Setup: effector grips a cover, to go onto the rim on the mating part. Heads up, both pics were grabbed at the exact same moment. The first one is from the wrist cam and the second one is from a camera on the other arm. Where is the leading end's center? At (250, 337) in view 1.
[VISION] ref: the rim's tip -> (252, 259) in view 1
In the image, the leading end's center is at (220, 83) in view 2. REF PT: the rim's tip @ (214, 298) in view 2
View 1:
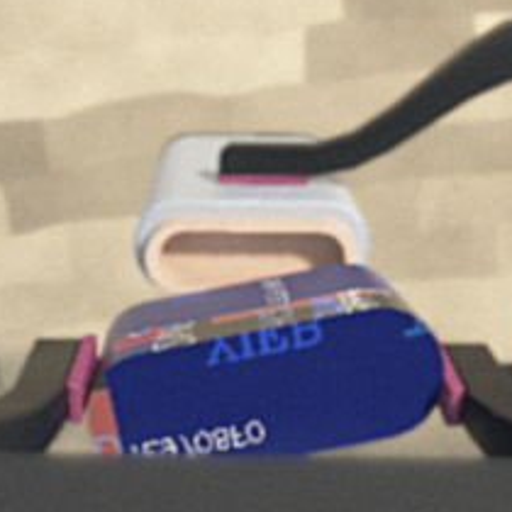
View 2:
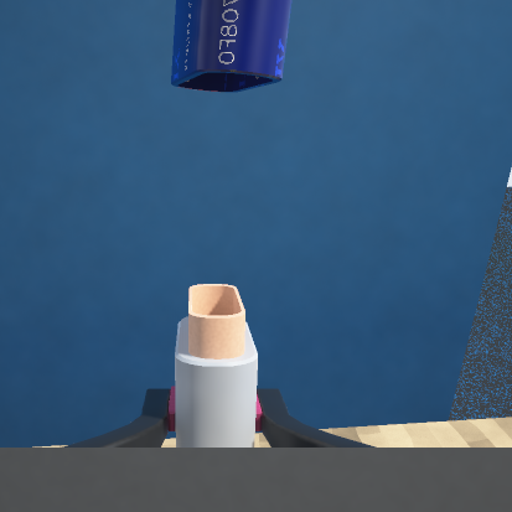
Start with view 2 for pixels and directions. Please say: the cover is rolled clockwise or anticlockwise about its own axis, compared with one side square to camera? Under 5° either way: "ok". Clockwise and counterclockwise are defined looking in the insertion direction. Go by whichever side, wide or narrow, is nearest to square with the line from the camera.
Anticlockwise
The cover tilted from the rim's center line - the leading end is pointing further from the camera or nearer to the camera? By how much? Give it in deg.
Further, 2°
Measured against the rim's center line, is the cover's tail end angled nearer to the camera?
Yes
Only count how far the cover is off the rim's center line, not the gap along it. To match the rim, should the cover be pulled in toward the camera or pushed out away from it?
Pulled in
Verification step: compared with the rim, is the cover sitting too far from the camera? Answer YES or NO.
YES
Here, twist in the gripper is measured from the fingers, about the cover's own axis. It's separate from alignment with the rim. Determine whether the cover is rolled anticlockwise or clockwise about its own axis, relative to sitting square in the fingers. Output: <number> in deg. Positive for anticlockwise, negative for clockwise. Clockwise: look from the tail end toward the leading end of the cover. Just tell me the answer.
12
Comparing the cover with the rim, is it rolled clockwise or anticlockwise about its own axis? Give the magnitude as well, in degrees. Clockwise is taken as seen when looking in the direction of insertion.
Anticlockwise, 11°
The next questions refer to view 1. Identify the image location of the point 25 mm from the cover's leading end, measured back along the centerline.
(265, 391)
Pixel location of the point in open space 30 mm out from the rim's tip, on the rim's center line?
(256, 313)
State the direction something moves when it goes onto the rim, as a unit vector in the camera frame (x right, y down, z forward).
[0.01, -0.31, 0.95]
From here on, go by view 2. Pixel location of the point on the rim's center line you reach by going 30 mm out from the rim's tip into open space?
(216, 150)
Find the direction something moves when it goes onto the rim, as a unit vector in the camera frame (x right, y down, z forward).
[0.00, 0.94, 0.33]
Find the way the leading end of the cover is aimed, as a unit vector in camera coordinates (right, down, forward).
[-0.08, 0.92, 0.38]
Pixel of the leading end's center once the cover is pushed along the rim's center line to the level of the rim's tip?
(217, 297)
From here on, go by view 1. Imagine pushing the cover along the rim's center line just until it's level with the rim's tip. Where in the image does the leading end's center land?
(246, 256)
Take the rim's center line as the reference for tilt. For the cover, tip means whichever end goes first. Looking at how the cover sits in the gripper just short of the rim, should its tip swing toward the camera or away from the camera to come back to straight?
Its tip should swing 5° toward the camera.
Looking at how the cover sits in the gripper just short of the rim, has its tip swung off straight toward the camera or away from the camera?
Its tip has swung 5° away from the camera.
